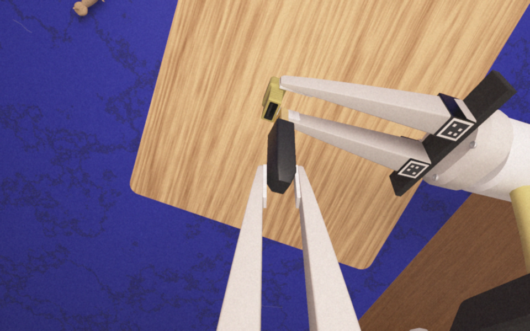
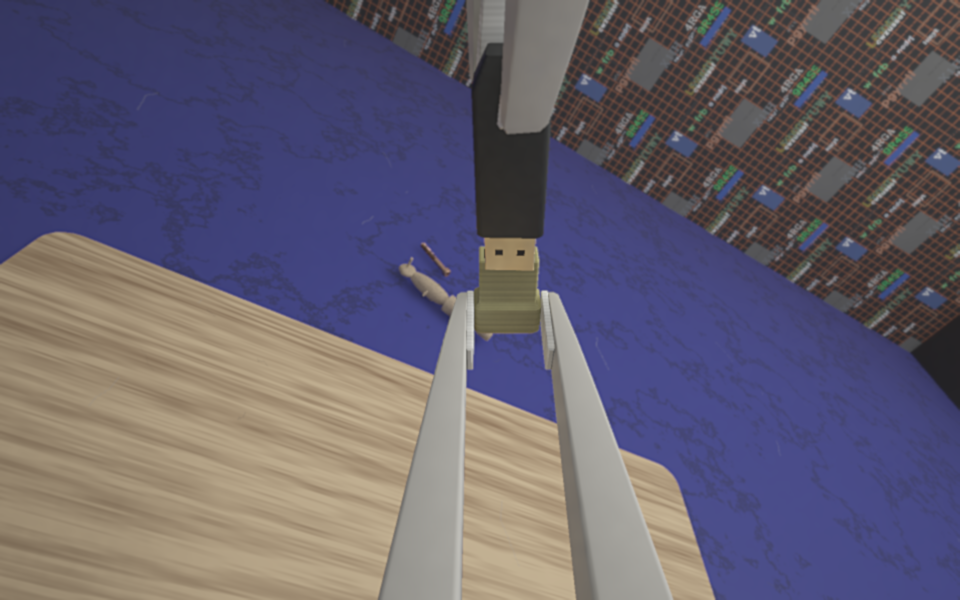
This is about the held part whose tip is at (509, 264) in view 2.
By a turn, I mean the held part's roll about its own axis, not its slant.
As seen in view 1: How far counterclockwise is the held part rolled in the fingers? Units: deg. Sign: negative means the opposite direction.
-21
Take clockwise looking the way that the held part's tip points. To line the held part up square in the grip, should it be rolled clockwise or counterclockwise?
Counterclockwise
